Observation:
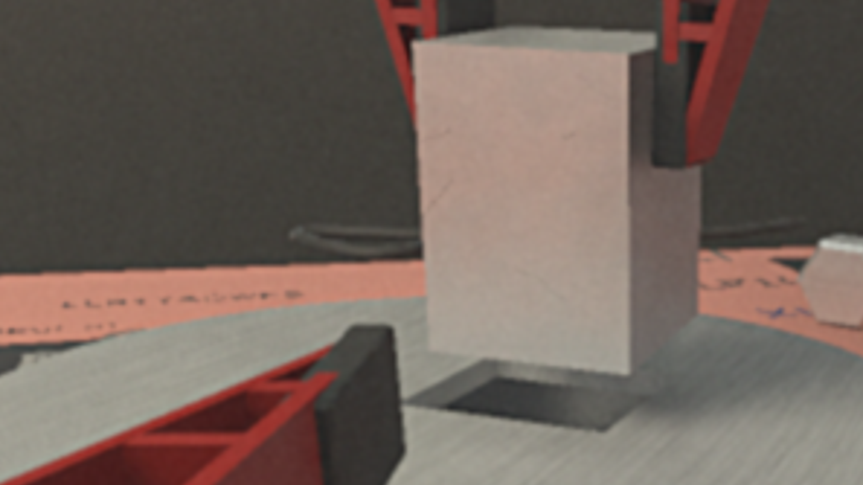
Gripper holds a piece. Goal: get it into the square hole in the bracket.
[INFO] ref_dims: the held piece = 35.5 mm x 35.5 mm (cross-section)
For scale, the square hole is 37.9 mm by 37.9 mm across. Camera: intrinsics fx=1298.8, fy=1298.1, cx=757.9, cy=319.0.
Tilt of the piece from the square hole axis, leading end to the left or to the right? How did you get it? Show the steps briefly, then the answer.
Leading end at x=570, y=331
50 mm back along its center line: x=565, y=42
If it were straight, that would be at x=575, y=41
The difference has a component of 9.8 px to the left
At about 6.11 px/mm, that's 9.8 / 6.11 = 1.6 mm
Its top leans asin(1.6 / 50) = 2° that way, so its leading end points to the right
=> Right
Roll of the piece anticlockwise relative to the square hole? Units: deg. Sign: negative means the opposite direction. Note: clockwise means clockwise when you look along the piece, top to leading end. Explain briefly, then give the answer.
Across its leading end, its midline runs from x=479, y=321 to x=666, y=342
Matched to the square hole, that would run from x=479, y=321 to x=666, y=342
So it's rolled about 0°
=> 0
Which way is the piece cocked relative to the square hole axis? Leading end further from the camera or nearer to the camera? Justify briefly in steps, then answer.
If it were straight, the piece would be seen about 76° from end-on
It's seen about 72° from end-on
Its top leans 76 - 72 = 4° nearer to the camera, so its leading end points further from the camera
=> Further
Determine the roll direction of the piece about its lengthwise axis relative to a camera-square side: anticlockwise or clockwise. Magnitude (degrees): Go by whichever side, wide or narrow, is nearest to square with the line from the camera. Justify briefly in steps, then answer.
Across its leading end, its midline runs from x=479, y=321 to x=666, y=342
Square to the camera, that would run from x=467, y=333 to x=671, y=329
So it's rolled about 24° clockwise
=> Clockwise, 24°
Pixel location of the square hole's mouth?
x=545, y=388
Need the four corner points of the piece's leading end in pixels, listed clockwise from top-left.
x=429, y=351, x=522, y=295, x=698, y=314, x=629, y=374
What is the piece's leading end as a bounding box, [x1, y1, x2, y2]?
[429, 295, 698, 374]
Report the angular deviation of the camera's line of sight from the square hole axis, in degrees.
73°
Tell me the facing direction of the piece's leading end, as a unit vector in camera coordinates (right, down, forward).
[-0.02, 0.96, 0.29]
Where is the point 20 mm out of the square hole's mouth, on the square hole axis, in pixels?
x=546, y=278
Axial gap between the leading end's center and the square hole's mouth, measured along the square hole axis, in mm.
11.0 mm
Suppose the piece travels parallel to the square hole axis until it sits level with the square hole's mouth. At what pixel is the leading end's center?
x=570, y=391
